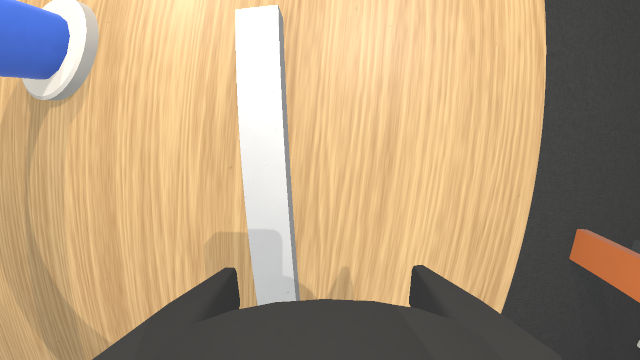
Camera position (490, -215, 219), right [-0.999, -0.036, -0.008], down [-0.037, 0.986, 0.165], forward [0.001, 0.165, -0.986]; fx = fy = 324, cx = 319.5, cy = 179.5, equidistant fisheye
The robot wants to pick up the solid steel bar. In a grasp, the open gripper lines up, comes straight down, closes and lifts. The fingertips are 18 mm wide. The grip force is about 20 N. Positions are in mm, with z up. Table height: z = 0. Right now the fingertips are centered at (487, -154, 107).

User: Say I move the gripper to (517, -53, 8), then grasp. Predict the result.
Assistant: It swings in the fingers, since they grip too far from its center of mass.

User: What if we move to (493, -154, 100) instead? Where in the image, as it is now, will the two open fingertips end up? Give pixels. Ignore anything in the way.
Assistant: (227, 277) and (391, 277)

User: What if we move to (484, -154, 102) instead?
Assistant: (245, 281) and (412, 279)

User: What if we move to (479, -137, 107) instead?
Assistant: (259, 323) and (422, 319)
